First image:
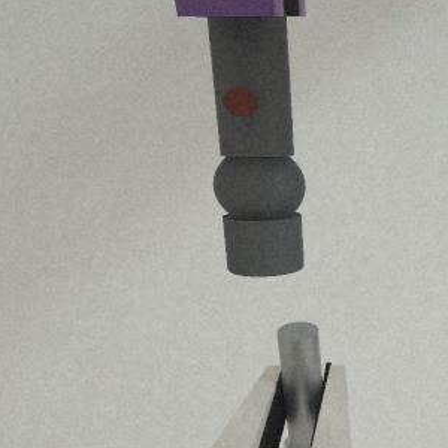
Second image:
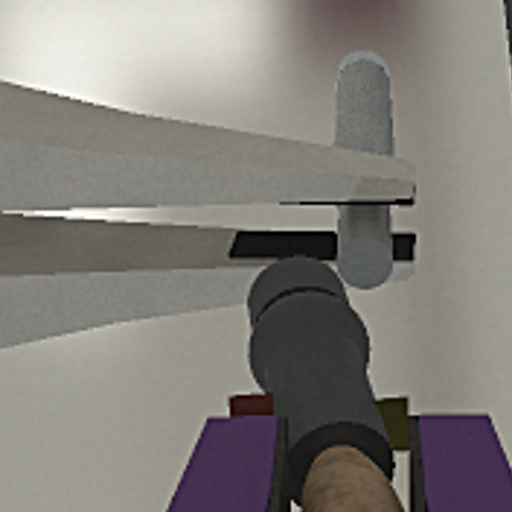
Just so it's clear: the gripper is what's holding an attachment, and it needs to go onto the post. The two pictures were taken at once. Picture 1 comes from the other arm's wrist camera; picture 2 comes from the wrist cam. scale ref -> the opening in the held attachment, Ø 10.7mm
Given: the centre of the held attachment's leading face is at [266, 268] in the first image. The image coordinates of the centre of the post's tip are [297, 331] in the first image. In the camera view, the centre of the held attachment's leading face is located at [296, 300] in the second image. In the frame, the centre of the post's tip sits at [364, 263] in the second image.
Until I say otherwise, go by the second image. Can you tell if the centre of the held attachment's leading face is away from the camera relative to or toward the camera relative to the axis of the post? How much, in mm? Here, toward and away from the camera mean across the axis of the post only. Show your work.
The second image: leading end at [296, 300], post at [364, 263]
The first image: leading end at [266, 268], post at [297, 331]
Let g be the gap along the axis, d the offset away from the second image's camera, and s the offset to the right in the second image
s ≈ -11.3 mm
In the second image it looks 5.9 mm out along the axis: 0.42 g + 0.91 d + 0.06 s = 5.9
In the first image it looks 13.8 mm out along the axis: 0.89 g - 0.12 d + 0.44 s = 13.8
Solving: g = 20.8 mm, d = -2.4 mm
Answer: 2.4 mm toward

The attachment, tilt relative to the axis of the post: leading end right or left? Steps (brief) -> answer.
Leading end at [296, 300]
50 mm back along its center line: [341, 477]
If it were straight, that would be at [277, 480]
The difference has a component of 63.0 px right
At about 7.99 px/mm, that's 63.0 / 7.99 = 7.9 mm
Its rear end leans asin(7.9 / 50) = 9° that way, so its leading end points left
Answer: left

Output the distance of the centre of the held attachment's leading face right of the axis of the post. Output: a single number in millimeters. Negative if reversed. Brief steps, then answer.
Leading end at [296, 300], post at [364, 263]
Gap along the axis ≈ 20.8 mm
Pushed straight on, it lands at [302, 247]
Its miss has a component of 63.4 px left
Scale that way ≈ 5.62 px/mm
Offset = 63.4 / 5.62 = 11.3 mm
Answer: -11.3
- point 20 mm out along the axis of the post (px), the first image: [290, 253]
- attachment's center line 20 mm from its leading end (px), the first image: [259, 170]
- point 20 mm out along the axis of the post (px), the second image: [365, 315]
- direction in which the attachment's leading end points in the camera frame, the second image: [-0.16, -0.40, 0.90]
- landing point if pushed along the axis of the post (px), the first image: [276, 353]

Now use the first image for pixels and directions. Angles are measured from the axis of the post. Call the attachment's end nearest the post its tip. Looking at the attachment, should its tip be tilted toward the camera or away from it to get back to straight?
away

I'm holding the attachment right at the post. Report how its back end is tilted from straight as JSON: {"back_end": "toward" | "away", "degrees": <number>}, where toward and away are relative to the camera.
{"back_end": "away", "degrees": 9}
